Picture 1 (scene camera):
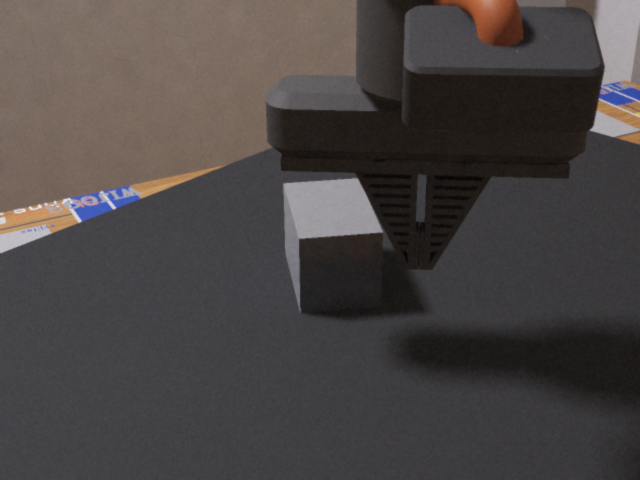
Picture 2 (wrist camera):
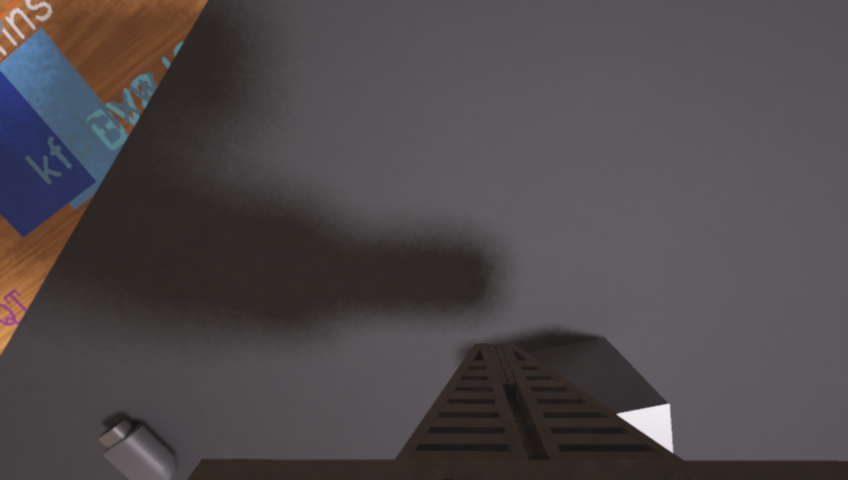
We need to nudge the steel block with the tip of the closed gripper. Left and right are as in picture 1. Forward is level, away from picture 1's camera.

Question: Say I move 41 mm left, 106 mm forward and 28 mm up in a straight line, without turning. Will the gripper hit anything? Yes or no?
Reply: No
